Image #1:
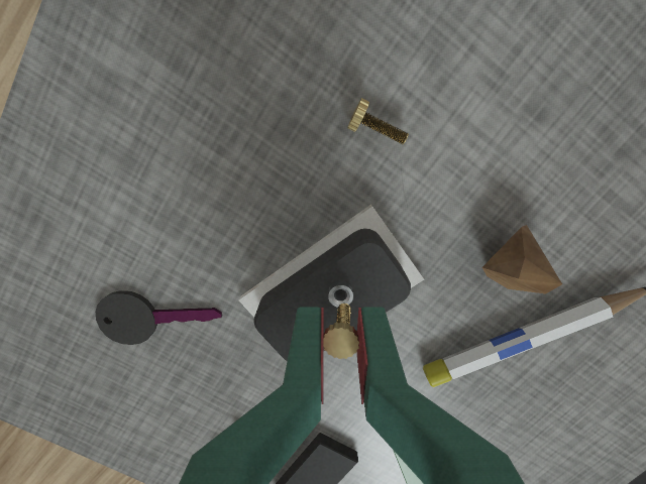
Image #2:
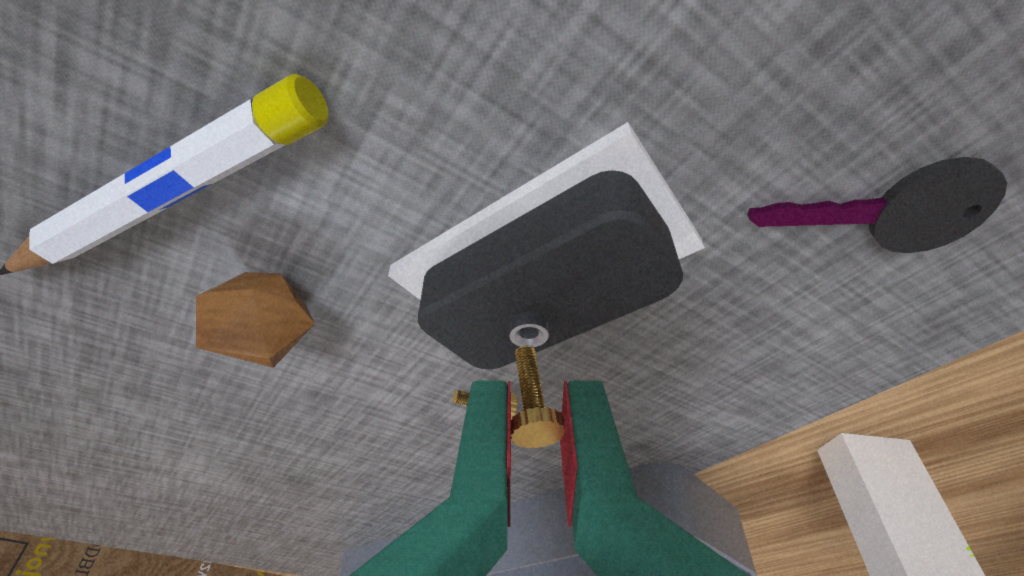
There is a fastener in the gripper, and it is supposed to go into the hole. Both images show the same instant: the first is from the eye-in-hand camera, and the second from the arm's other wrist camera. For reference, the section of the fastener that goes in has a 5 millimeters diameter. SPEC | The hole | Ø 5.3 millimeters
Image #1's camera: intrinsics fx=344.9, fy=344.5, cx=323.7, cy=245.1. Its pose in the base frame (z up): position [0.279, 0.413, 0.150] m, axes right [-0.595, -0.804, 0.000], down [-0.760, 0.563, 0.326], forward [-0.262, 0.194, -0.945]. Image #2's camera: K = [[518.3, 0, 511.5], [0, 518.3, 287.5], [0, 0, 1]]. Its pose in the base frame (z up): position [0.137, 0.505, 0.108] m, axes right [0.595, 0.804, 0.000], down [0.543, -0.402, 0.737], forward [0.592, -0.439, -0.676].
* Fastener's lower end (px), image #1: (344, 308)
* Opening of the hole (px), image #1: (340, 296)
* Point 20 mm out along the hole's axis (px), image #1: (343, 323)
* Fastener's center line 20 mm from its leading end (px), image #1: (341, 339)
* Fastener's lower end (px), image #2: (525, 351)
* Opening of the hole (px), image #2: (529, 336)
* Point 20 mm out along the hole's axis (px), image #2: (531, 406)
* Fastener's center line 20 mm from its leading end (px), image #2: (536, 425)
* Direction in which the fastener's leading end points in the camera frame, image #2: [-0.11, -0.72, 0.68]
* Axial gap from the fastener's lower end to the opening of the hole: 6 mm
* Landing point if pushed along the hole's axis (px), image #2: (524, 331)
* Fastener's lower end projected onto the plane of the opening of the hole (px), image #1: (343, 300)

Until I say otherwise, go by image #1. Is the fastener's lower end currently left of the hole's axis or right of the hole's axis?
Right

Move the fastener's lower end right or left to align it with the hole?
Left

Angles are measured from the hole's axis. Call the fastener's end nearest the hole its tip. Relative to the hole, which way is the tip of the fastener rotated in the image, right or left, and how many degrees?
Right, 6 degrees

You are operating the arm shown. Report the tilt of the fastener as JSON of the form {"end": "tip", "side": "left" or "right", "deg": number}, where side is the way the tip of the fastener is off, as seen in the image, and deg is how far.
{"end": "tip", "side": "right", "deg": 6}

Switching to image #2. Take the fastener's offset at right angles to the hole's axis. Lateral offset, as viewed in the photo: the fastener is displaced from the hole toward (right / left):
Left
